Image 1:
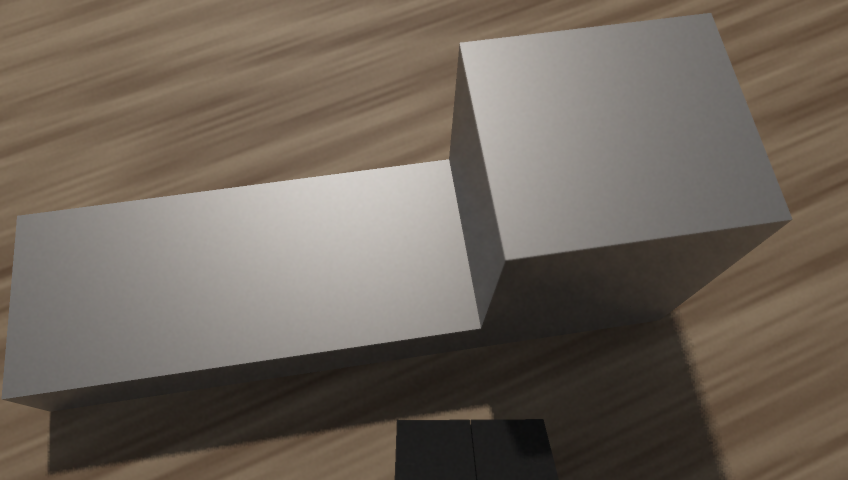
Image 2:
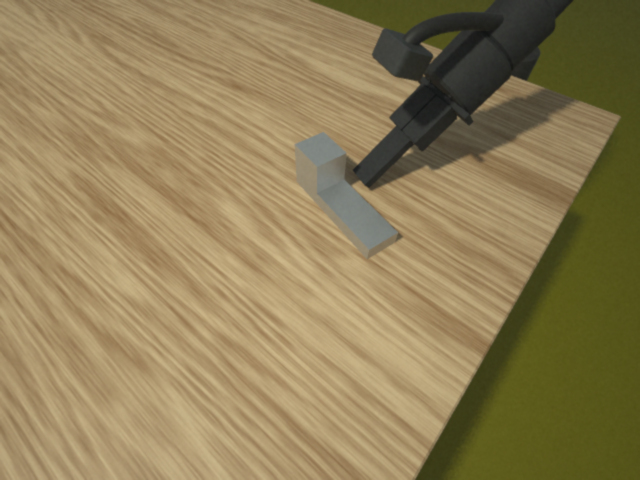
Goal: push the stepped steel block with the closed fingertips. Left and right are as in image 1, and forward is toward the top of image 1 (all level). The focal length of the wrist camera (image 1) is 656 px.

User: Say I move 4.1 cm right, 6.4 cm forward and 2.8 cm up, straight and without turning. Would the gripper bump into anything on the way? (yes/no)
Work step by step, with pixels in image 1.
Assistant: Path of the gripper's tip: [469, 440] to [683, 80]
Height above the table: 1.2 cm to 4.0 cm
After 2.2 cm, a finger hits the stepped steel block at [483, 319].
Answer: yes
